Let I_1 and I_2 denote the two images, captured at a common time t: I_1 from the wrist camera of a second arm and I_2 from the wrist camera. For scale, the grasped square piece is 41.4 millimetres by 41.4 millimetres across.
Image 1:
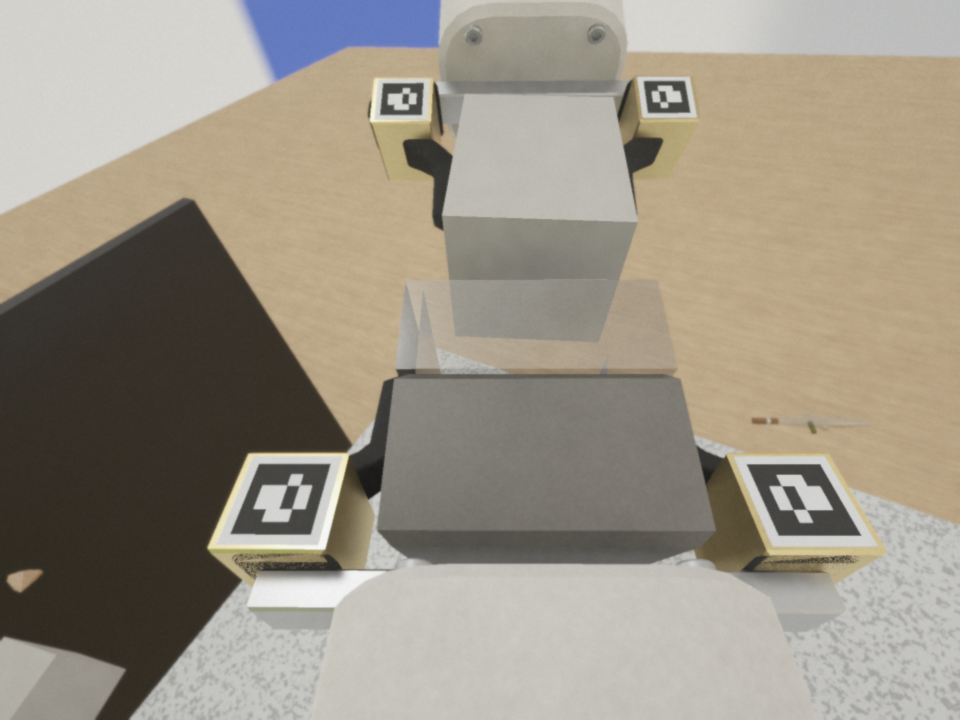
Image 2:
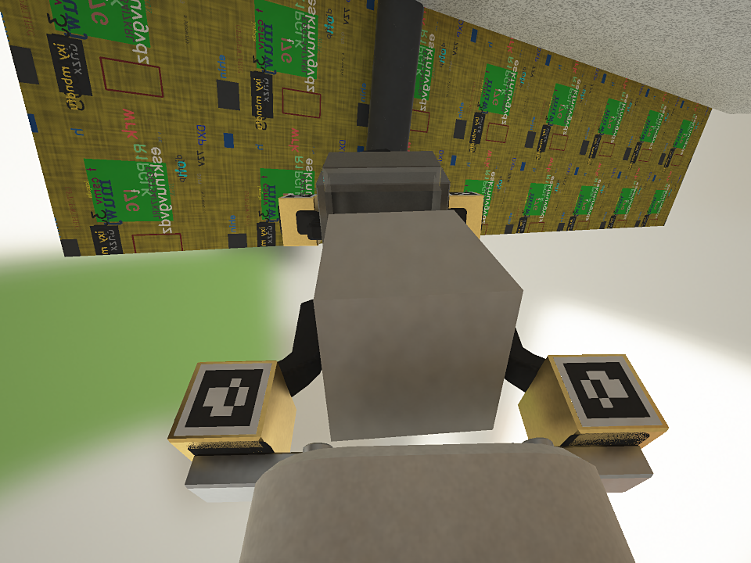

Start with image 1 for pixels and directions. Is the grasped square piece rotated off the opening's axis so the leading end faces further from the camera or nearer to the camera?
Nearer

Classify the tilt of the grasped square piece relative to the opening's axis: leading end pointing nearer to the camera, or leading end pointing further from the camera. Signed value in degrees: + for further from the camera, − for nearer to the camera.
-5

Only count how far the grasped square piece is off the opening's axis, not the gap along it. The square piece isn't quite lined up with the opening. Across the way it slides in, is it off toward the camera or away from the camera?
toward

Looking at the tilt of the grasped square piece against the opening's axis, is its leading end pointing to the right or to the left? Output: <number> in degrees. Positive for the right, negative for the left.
-3

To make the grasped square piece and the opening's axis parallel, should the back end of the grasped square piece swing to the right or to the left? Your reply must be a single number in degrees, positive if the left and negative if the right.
+3

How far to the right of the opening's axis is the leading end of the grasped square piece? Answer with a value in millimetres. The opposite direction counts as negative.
+2.7

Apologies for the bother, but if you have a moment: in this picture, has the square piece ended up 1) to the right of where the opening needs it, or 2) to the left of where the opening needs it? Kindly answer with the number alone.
1

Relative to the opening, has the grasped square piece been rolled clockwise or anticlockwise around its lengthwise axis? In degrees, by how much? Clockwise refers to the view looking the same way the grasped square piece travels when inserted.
0°

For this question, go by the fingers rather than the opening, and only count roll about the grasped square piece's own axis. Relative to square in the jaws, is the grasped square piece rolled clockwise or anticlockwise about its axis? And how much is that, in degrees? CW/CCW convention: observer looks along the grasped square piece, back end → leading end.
0°

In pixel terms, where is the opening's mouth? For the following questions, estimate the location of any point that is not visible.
[523, 345]

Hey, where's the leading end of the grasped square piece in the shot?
[531, 288]

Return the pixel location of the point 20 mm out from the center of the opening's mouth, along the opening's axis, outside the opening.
[520, 279]

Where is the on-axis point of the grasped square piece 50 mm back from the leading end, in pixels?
[532, 172]

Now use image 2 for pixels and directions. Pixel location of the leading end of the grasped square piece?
[391, 268]

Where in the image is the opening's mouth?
[383, 243]

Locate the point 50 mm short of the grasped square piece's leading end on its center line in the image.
[413, 362]

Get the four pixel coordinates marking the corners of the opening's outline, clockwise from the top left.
[324, 192], [441, 190], [432, 287], [334, 288]

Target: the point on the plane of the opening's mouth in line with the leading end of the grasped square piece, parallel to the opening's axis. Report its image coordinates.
[389, 247]

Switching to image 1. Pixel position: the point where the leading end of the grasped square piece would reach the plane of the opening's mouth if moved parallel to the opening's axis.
[534, 341]

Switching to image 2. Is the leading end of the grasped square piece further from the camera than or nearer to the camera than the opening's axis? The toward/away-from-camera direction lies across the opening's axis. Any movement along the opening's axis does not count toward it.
Further

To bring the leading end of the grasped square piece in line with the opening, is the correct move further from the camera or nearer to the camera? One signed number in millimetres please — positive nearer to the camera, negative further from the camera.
+1.9
